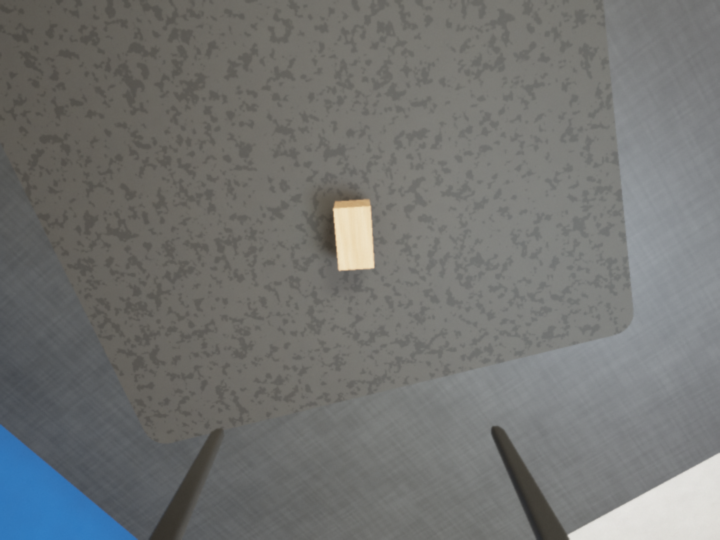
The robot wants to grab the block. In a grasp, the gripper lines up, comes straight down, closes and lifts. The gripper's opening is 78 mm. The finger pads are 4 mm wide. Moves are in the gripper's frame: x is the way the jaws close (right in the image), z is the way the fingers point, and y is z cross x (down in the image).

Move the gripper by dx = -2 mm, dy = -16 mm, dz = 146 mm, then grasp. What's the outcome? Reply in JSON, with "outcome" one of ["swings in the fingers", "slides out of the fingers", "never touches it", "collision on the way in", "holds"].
{"outcome": "holds"}
